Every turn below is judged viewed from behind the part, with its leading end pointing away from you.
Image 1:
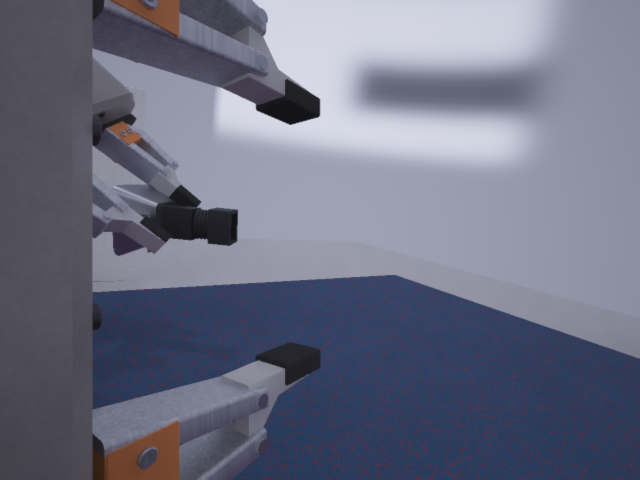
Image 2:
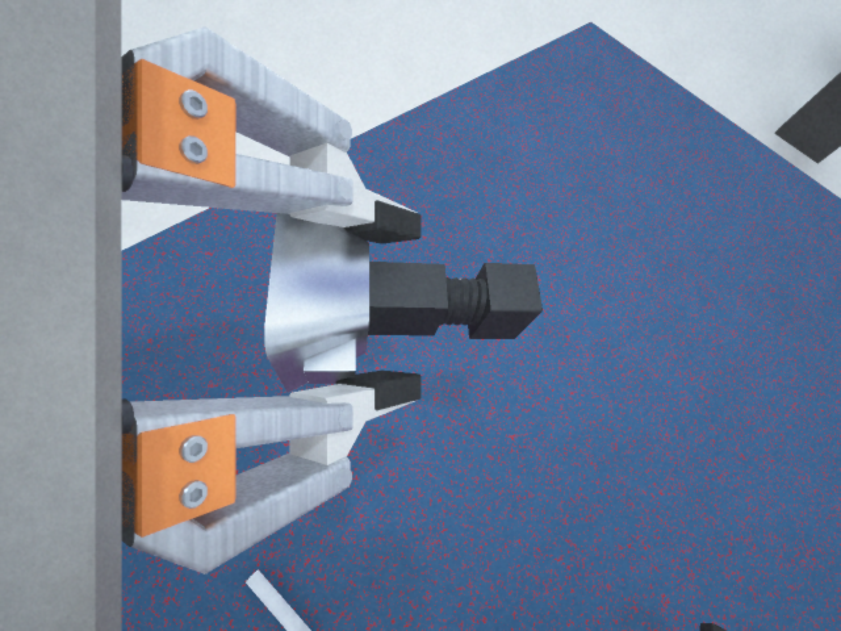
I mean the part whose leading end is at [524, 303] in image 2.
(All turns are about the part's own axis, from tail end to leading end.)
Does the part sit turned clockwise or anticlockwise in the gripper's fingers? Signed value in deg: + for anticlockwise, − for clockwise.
+23

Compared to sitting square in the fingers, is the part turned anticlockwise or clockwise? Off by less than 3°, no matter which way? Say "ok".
Anticlockwise
